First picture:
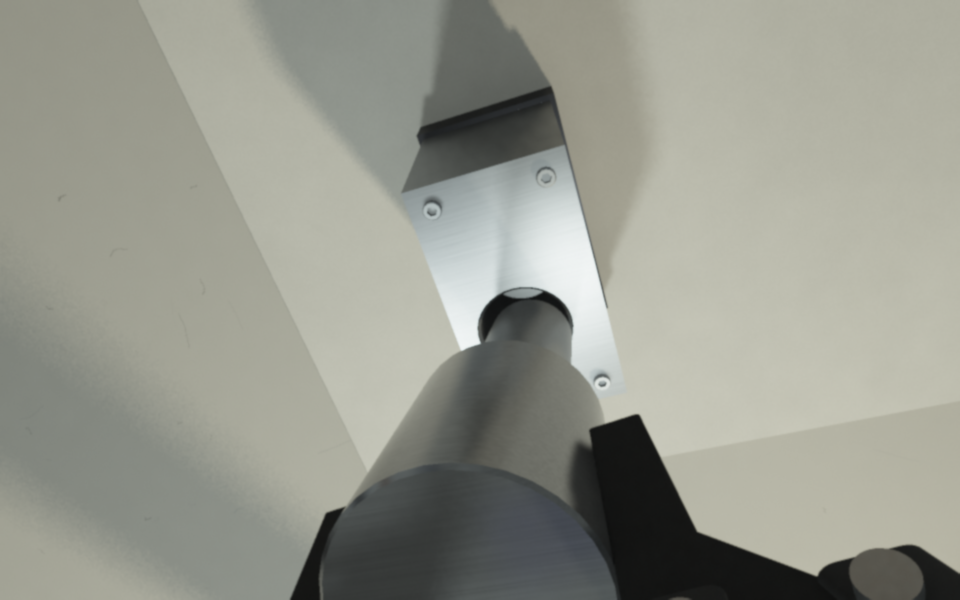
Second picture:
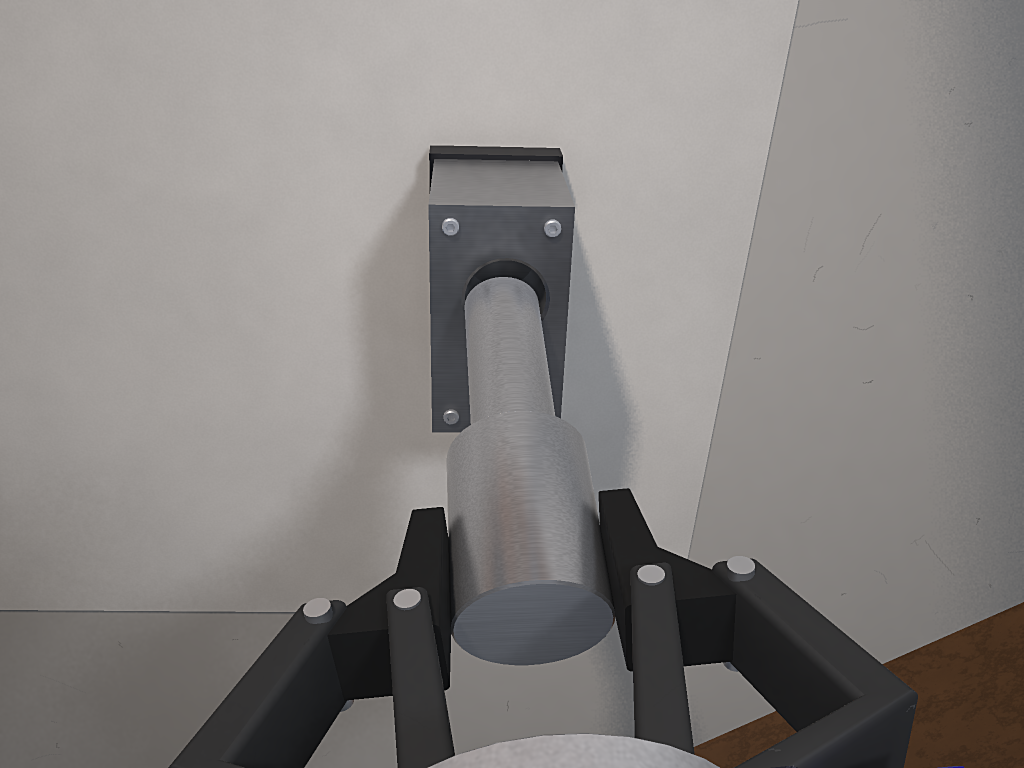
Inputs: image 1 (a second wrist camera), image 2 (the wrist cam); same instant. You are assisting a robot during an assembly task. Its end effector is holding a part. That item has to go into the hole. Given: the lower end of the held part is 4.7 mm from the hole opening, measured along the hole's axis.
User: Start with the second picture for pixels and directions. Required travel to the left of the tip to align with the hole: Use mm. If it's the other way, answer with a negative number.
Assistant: -1.2

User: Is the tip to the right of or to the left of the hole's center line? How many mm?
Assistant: left, 1.2 mm

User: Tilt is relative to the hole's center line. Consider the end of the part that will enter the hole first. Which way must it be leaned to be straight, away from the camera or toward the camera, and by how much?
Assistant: Away from the camera, 17°

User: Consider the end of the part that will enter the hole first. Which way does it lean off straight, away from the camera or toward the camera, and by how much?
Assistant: Toward the camera, 17°
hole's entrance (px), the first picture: x=525, y=329
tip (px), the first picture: x=531, y=339
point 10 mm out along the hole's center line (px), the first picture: x=526, y=352
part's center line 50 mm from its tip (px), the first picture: x=509, y=427
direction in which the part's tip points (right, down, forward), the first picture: [0.15, -0.23, 0.96]
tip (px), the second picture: x=501, y=306
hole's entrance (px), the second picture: x=505, y=300
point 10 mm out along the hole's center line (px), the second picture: x=507, y=315
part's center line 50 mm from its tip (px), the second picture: x=516, y=452
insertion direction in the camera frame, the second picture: [-0.05, -0.48, 0.88]
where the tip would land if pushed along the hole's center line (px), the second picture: x=501, y=299
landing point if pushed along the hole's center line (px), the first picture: x=530, y=329
